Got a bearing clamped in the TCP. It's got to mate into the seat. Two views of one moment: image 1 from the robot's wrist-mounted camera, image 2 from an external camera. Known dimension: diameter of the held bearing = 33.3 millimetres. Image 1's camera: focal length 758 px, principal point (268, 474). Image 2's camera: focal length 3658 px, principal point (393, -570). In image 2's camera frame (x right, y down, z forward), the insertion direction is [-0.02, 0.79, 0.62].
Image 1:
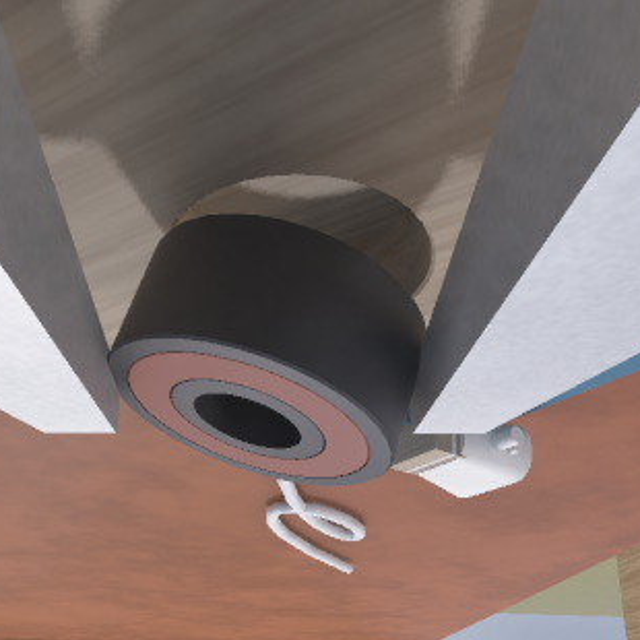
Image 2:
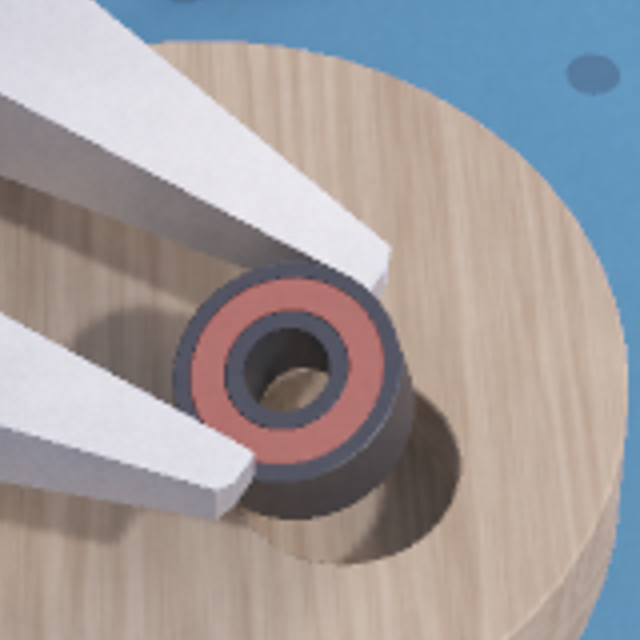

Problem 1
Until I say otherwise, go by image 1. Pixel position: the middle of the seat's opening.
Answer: (297, 268)
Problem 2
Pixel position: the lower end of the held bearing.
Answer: (286, 313)
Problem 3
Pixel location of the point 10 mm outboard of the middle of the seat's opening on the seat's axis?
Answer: (296, 337)
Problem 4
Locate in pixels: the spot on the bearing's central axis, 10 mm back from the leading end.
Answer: (259, 387)
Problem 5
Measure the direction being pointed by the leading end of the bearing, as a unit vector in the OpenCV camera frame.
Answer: [0.31, -0.90, 0.32]
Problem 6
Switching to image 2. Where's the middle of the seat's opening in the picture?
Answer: (342, 463)
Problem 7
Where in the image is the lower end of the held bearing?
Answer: (301, 409)
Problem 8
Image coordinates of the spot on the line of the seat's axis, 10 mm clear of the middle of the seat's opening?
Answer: (343, 421)
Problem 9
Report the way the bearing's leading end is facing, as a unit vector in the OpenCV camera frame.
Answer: [0.13, 0.61, 0.78]
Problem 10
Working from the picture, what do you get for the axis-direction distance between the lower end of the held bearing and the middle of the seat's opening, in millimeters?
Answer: 10
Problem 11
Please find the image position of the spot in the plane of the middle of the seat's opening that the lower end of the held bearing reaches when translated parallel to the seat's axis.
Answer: (301, 452)
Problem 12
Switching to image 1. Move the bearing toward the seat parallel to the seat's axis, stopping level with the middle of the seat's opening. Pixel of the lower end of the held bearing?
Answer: (288, 238)
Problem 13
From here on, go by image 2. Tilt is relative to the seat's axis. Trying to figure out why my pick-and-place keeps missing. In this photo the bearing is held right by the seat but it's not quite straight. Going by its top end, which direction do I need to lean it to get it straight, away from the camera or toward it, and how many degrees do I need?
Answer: Away from the camera, 14°
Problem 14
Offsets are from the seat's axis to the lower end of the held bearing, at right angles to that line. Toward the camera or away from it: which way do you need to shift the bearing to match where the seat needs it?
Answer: Toward
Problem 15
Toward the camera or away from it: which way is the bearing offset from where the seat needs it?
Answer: Away
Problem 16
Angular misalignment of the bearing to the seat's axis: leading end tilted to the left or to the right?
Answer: right
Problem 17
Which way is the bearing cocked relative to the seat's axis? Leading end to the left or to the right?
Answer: right
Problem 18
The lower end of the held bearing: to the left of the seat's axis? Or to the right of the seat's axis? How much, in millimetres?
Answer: 6 mm left
